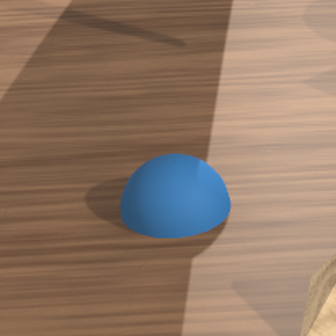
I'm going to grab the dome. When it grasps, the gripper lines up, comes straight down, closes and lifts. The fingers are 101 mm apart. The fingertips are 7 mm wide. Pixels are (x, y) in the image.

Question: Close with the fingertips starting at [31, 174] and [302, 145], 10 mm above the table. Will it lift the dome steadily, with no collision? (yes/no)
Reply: no
